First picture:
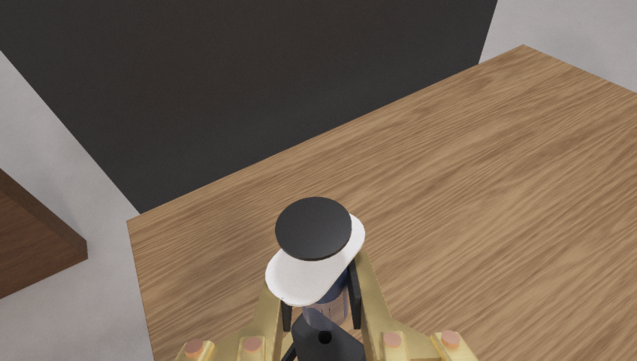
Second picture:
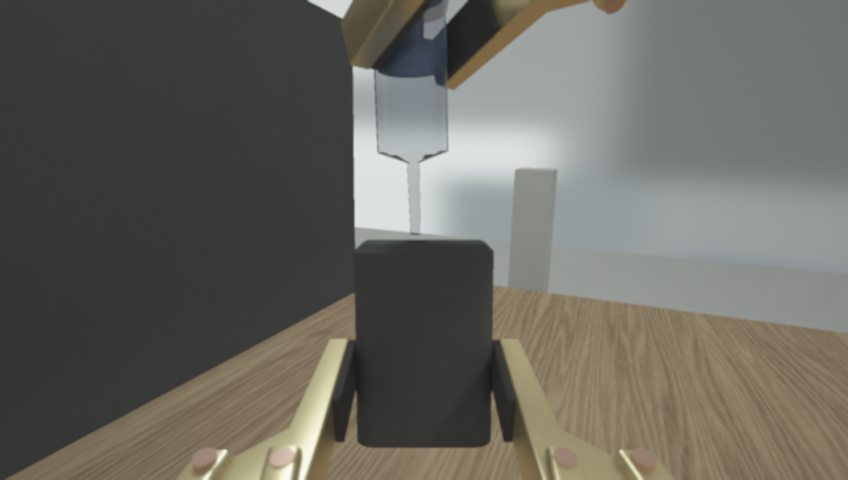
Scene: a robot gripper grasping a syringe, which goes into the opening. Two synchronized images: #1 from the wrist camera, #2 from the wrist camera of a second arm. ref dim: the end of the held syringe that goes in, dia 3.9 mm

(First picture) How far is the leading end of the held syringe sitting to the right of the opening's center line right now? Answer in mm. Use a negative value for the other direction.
1.9

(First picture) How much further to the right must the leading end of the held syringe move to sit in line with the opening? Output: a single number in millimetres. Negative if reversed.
-1.9

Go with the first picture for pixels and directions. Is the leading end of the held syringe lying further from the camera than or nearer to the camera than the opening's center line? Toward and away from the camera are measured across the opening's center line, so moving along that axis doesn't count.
further

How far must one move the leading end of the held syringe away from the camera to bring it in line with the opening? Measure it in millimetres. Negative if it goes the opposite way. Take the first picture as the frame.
-3.1

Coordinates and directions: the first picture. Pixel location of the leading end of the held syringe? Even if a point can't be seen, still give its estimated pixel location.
[328, 328]

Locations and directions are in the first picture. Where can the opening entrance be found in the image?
[325, 336]

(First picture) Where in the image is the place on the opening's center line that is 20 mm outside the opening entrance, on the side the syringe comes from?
[323, 319]

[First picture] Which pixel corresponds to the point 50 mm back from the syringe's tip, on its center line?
[320, 277]

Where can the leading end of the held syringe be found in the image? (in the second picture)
[415, 234]

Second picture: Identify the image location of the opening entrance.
[417, 241]

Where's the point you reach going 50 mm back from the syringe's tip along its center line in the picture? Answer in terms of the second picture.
[410, 59]

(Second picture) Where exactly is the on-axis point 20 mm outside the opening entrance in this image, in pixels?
[417, 172]

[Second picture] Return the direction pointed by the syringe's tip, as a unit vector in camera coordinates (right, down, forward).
[0.03, 0.99, 0.13]

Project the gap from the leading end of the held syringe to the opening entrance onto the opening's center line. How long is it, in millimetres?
1.9 mm

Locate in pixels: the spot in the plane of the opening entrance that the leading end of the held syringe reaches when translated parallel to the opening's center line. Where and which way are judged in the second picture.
[415, 240]

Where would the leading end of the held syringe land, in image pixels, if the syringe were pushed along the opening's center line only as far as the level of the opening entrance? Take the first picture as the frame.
[328, 330]

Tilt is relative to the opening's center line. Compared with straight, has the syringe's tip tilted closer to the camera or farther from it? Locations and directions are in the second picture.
Farther from the camera.
